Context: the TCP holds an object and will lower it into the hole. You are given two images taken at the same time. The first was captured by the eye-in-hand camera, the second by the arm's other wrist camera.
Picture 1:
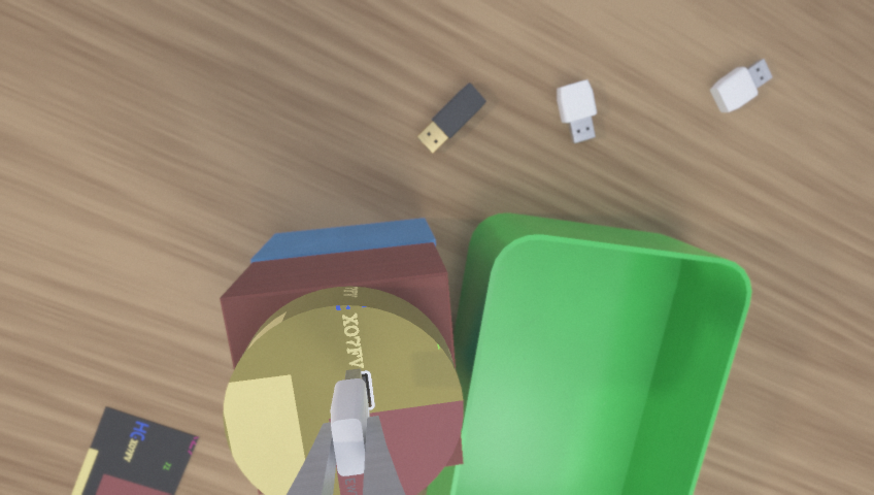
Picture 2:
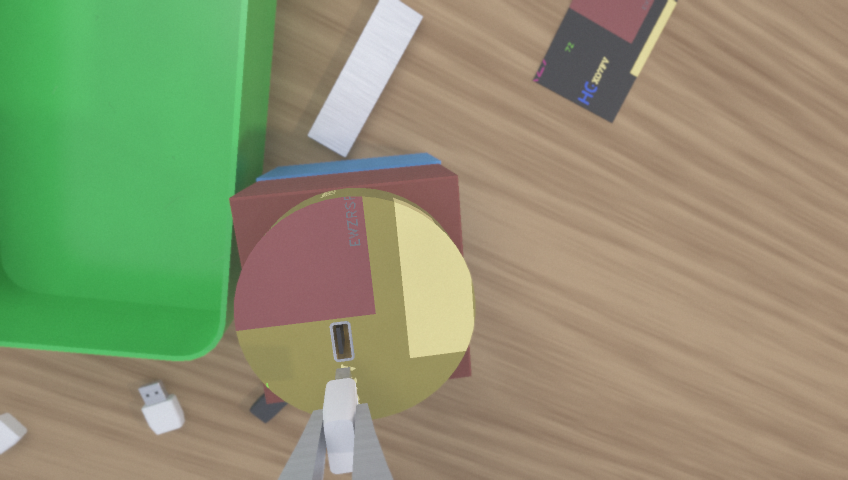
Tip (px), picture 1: (355, 387)
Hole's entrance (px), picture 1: (362, 391)
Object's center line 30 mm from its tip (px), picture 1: (349, 446)
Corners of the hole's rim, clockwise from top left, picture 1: (352, 375), (367, 373), (372, 407), (356, 409)
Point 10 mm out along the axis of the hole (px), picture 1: (361, 407)
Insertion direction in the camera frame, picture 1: [-0.11, -0.23, 0.97]
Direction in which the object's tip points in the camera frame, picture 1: [-0.10, -0.22, 0.97]
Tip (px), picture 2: (345, 384)
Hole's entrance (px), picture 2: (342, 341)
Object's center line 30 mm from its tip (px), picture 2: (341, 445)
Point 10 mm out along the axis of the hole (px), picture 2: (340, 355)
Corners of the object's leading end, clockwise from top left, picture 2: (335, 368), (350, 366), (354, 400), (340, 402)
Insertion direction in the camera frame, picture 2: [-0.11, -0.24, 0.97]
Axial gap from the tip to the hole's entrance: 12.9 mm
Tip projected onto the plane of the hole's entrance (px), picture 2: (347, 364)
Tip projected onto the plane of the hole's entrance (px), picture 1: (357, 367)
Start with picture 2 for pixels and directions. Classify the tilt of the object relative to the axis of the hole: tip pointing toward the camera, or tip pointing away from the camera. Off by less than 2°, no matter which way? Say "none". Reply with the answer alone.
none
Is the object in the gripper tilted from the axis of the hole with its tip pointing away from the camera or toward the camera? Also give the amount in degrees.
Toward, 0.3°
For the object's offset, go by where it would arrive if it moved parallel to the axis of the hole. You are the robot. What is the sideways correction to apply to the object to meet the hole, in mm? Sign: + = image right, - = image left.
-2.3 mm
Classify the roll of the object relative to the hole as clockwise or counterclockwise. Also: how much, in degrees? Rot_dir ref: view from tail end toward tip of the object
0.0°
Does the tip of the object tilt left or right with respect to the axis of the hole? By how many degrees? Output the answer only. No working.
Left, 0.5°
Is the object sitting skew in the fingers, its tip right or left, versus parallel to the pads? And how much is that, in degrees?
Left, 0.4°
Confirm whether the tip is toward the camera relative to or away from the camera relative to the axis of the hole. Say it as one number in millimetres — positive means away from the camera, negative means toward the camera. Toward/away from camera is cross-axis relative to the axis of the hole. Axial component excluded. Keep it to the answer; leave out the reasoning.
8.4
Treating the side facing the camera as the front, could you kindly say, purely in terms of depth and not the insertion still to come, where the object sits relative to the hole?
Behind it
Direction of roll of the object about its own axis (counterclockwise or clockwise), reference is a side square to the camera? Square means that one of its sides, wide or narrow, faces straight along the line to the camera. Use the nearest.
Counterclockwise
